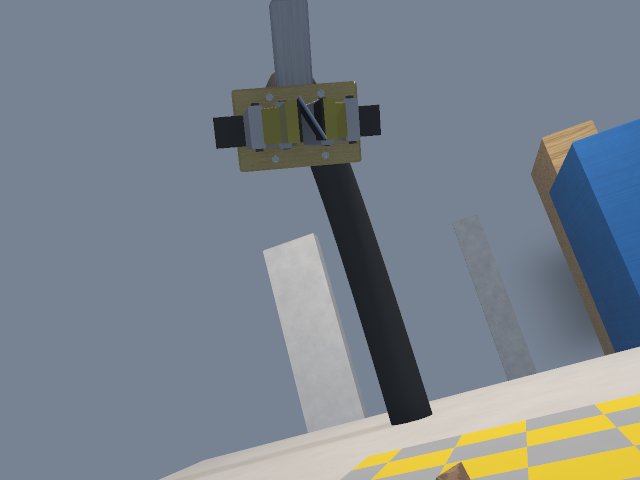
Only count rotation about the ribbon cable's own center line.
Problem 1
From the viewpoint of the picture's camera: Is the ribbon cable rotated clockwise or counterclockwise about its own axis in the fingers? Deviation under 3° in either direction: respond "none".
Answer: Counterclockwise

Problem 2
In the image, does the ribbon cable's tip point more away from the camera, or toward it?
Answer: Toward

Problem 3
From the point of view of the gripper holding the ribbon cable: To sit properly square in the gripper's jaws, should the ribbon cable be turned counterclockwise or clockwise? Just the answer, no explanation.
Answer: Counterclockwise

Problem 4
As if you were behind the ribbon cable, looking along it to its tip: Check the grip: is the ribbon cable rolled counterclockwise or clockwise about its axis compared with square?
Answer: Clockwise

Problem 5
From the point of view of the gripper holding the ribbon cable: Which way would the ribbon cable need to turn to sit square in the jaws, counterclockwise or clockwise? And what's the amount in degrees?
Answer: 29° counterclockwise
